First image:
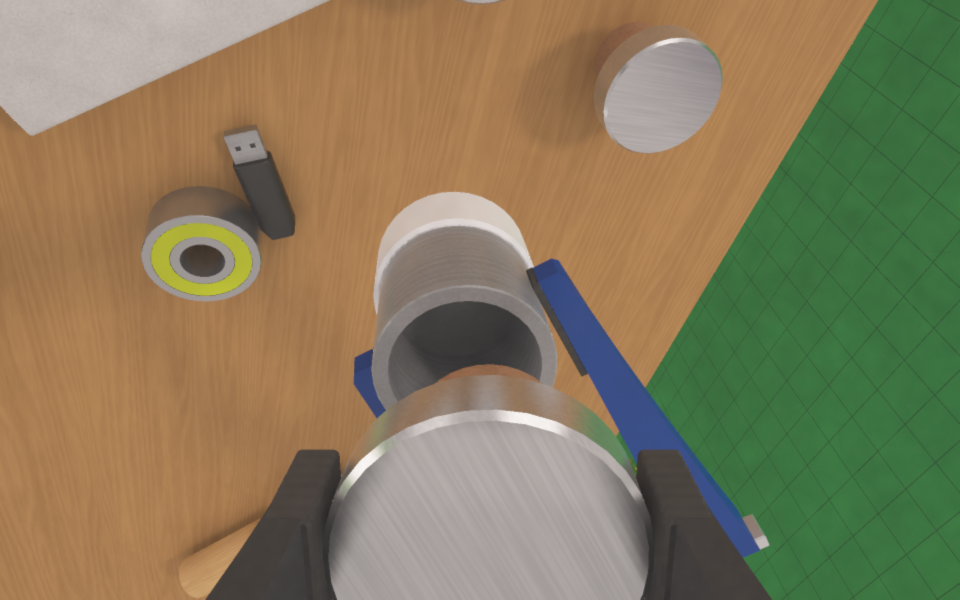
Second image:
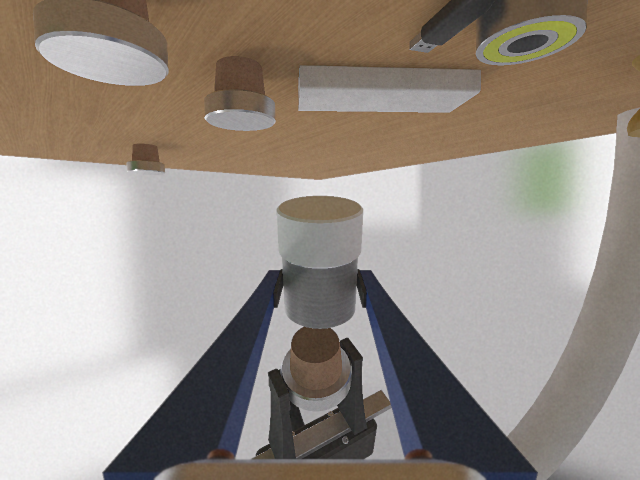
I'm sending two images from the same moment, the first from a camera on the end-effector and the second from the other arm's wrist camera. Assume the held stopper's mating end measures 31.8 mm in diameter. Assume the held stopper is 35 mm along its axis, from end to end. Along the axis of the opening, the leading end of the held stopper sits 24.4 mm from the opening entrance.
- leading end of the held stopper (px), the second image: (315, 342)
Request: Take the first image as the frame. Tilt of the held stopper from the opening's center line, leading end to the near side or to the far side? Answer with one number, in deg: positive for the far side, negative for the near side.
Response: 9
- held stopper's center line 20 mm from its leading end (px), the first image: (488, 501)
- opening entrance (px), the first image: (465, 370)
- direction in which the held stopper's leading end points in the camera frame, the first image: [0.00, -0.30, 0.96]
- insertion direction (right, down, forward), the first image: [-0.09, -0.44, 0.89]
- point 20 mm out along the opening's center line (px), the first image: (472, 427)
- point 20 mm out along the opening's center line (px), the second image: (319, 335)
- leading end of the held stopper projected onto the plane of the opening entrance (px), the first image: (477, 366)
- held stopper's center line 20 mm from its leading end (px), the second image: (316, 364)
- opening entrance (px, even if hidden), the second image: (319, 306)
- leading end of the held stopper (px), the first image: (488, 437)
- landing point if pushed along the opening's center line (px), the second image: (315, 307)
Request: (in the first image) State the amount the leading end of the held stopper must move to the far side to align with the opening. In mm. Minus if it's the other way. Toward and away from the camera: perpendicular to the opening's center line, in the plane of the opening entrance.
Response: 0.5
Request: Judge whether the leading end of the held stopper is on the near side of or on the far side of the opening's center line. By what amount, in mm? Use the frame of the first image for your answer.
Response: 0.5 mm to the near side
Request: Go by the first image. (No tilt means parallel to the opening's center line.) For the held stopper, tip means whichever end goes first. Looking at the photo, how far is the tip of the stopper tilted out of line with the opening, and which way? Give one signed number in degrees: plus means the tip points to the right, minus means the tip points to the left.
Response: 4°
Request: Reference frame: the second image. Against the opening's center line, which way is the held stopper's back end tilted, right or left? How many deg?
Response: 1° right
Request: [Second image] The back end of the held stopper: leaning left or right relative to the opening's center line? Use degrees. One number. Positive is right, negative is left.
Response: 1
